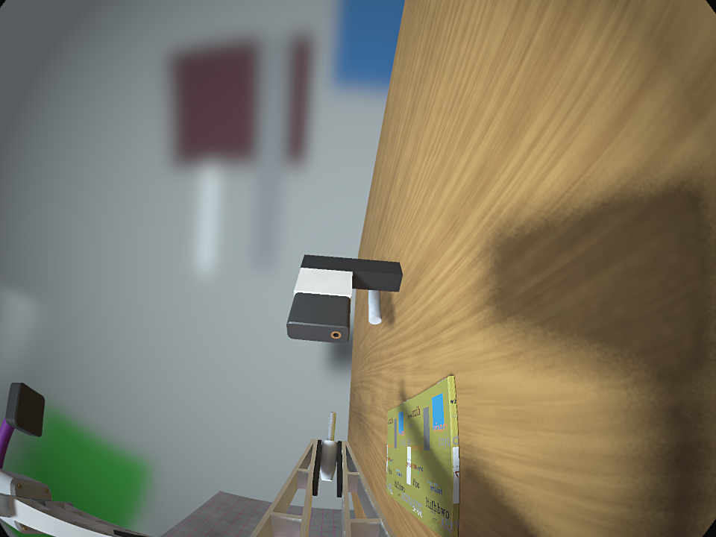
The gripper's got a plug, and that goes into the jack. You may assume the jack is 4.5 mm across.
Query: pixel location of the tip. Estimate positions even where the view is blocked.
(332, 412)
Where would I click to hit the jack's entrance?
(335, 335)
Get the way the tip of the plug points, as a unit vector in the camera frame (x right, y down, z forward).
[0.04, -0.62, 0.78]
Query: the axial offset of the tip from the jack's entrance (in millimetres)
67.9
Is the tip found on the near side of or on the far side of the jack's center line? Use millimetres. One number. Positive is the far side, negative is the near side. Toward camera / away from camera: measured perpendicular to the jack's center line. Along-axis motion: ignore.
-6.8
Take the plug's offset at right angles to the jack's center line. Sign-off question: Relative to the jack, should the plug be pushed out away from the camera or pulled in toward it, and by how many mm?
Out away from the camera, 6.8 mm
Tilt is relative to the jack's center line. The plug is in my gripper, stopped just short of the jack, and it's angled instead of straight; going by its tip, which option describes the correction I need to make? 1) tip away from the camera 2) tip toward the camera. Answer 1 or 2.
1
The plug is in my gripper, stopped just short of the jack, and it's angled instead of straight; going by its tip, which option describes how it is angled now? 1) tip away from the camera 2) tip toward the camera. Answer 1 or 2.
2
